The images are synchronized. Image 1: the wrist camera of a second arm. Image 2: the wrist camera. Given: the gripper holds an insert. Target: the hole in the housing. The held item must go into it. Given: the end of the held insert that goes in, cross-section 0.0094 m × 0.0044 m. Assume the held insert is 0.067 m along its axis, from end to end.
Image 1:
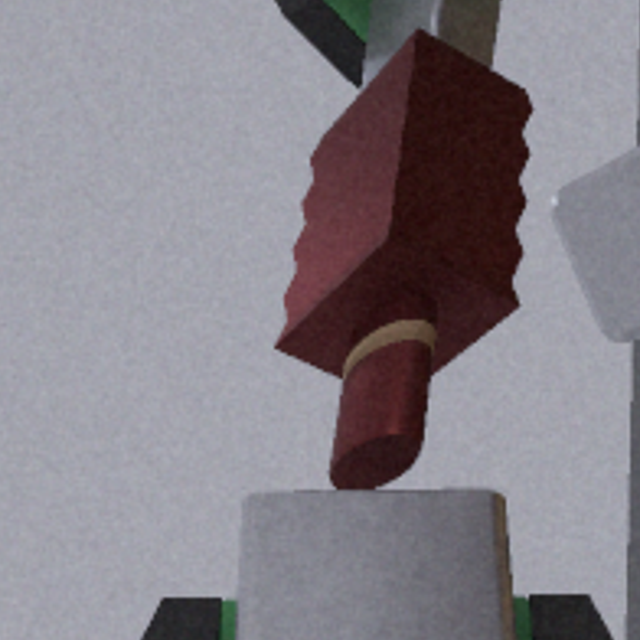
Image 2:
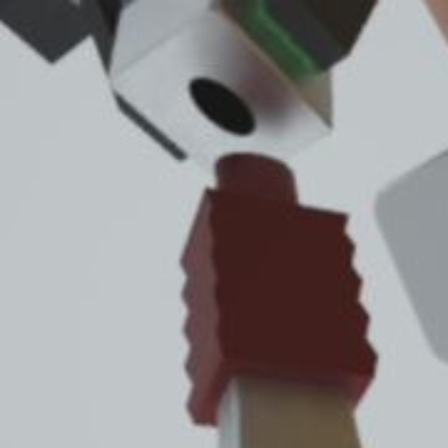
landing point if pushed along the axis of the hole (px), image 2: (256, 139)
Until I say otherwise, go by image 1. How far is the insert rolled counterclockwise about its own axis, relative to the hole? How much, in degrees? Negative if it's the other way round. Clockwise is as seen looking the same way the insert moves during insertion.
33
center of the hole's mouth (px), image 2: (222, 107)
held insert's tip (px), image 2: (254, 168)
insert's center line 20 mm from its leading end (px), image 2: (270, 299)
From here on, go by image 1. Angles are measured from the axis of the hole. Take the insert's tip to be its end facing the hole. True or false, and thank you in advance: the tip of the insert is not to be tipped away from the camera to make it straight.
True
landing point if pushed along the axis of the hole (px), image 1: (374, 527)
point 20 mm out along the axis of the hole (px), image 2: (210, 239)
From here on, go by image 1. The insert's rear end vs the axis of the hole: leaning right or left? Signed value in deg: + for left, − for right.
-7
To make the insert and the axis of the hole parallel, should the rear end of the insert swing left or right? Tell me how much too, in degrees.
7 degrees left
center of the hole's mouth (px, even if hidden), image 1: (374, 573)
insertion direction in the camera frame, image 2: [0.02, -0.79, 0.61]
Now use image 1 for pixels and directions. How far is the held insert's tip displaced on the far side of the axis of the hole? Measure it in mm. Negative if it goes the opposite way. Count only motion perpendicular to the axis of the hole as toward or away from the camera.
-5.7
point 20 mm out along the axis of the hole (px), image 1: (371, 340)
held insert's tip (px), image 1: (374, 464)
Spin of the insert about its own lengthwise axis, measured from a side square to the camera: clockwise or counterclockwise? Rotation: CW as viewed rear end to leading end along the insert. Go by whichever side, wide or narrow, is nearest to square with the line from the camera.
counterclockwise
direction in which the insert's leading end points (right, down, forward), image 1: [-0.12, 0.81, -0.57]
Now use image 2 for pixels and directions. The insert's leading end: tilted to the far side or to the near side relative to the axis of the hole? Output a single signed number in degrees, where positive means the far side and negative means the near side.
3
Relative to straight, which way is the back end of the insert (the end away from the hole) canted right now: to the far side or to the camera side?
Camera side
